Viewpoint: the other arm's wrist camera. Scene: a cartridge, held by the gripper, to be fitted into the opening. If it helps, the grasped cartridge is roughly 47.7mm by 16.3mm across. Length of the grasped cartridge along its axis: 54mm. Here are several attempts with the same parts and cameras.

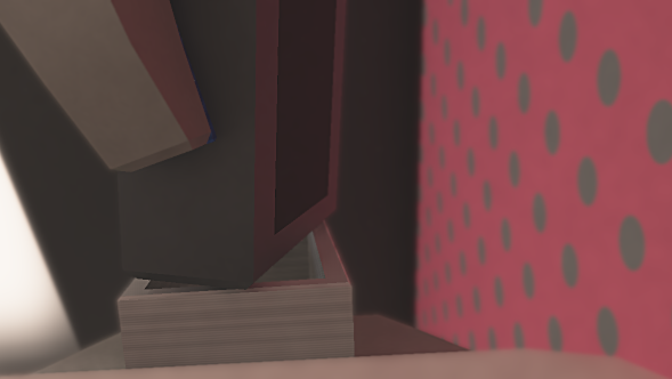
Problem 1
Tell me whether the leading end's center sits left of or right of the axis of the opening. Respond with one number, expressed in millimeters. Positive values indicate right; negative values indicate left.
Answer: +0.8
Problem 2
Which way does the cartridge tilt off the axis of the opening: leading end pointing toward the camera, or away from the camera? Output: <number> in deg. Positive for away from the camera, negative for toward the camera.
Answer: +2
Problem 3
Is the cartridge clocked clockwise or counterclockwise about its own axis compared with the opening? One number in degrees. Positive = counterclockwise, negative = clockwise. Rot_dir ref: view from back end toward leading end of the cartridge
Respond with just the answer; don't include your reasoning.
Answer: -16

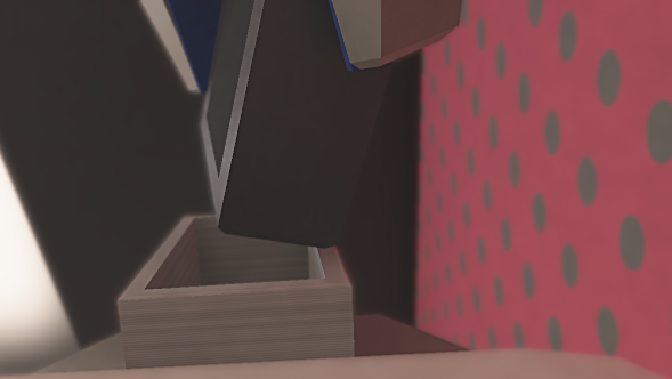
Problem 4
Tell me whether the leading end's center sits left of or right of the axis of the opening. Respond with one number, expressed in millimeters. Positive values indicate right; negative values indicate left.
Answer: +2.5
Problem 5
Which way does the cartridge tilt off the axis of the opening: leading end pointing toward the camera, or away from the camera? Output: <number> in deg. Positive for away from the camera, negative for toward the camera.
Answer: +13
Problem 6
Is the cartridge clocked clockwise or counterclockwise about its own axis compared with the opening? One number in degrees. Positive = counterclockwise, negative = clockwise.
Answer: +9

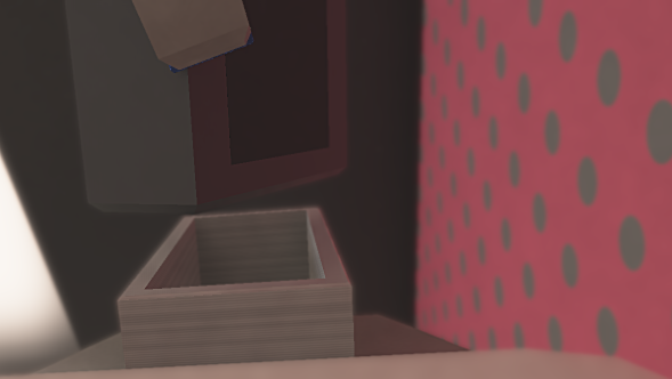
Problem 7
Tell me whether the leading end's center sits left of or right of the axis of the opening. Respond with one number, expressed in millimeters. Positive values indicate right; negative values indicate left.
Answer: -0.3
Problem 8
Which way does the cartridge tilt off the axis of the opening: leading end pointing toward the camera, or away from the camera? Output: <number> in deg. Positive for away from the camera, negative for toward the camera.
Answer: -1
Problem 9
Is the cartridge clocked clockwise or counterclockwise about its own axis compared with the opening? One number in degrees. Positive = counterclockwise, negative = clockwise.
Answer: -26

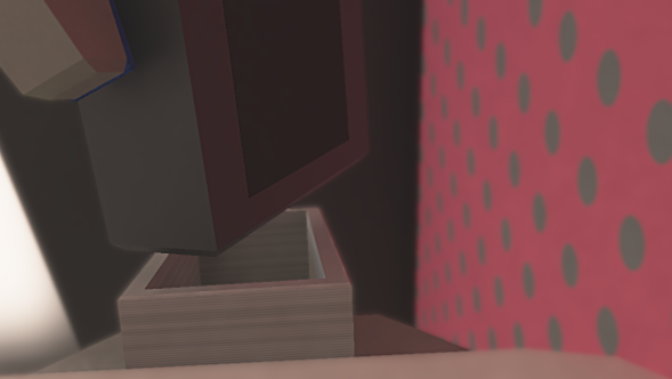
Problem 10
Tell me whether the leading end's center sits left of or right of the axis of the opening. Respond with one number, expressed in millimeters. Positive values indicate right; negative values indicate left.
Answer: +2.6
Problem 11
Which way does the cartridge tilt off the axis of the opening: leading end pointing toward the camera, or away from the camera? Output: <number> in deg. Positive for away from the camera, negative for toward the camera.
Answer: +7
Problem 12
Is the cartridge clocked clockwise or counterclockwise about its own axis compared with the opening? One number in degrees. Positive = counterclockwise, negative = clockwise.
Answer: -29

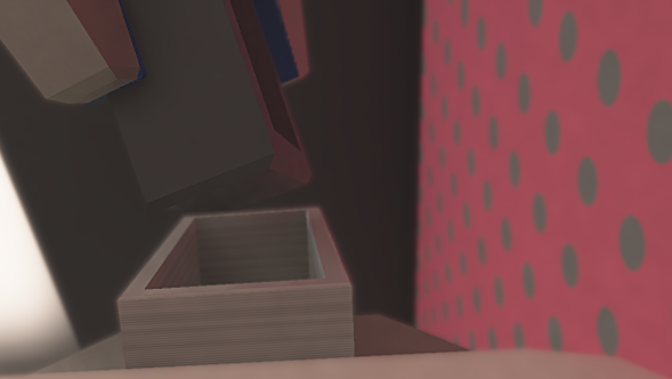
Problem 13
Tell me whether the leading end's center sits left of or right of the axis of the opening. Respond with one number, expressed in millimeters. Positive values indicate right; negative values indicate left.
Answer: +1.4
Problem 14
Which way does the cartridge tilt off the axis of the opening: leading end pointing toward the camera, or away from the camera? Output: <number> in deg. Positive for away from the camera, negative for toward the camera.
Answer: -12
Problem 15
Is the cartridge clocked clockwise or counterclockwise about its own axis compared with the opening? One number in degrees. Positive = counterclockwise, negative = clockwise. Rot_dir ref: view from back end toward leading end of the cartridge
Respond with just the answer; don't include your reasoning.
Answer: -6

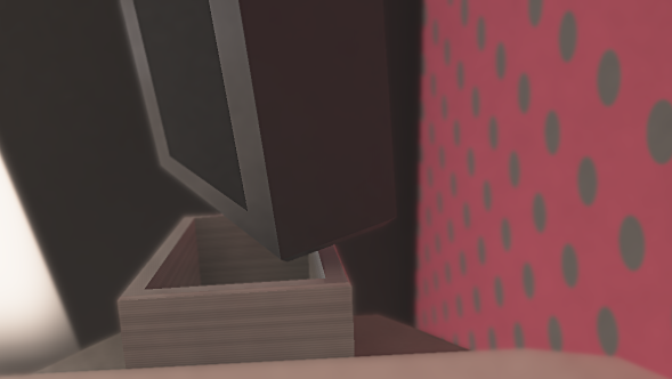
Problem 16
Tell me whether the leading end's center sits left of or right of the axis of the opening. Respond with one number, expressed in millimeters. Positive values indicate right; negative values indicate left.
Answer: +2.9
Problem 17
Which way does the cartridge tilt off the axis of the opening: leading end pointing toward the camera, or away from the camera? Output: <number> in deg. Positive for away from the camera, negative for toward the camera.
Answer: +14
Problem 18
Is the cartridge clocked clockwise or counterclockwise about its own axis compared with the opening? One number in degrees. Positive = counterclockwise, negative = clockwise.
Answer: +25

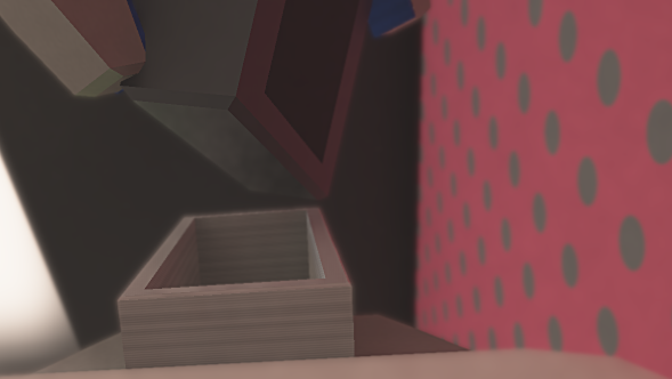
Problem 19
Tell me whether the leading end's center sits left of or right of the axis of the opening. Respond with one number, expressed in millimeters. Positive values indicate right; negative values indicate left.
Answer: +0.5
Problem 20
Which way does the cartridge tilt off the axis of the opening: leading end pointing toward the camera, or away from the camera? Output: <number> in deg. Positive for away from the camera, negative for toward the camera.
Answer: -18
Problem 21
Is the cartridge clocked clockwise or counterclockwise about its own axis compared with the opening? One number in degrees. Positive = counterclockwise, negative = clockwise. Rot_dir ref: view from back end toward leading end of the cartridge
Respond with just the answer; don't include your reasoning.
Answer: -20

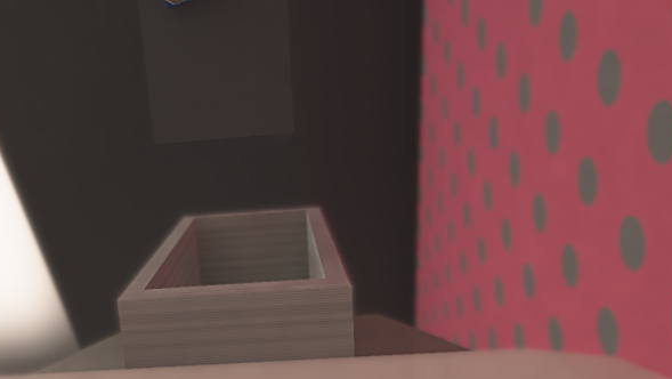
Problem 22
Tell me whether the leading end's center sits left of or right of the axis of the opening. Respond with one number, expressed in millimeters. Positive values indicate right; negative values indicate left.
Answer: 0.0
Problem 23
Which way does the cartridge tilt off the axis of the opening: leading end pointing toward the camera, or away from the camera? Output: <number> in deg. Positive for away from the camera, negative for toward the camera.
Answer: 0
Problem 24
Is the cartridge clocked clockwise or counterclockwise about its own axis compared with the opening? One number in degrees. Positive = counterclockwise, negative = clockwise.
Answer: 0
